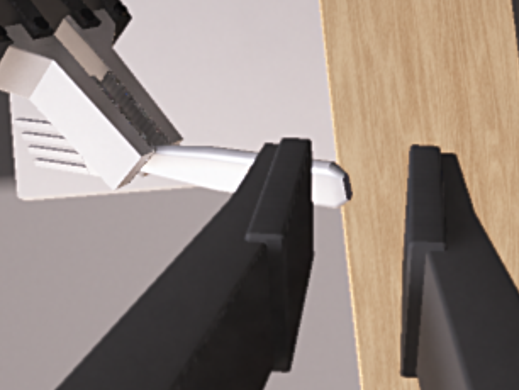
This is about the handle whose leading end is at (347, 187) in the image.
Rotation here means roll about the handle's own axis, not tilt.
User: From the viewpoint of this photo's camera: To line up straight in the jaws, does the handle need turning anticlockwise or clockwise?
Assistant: clockwise
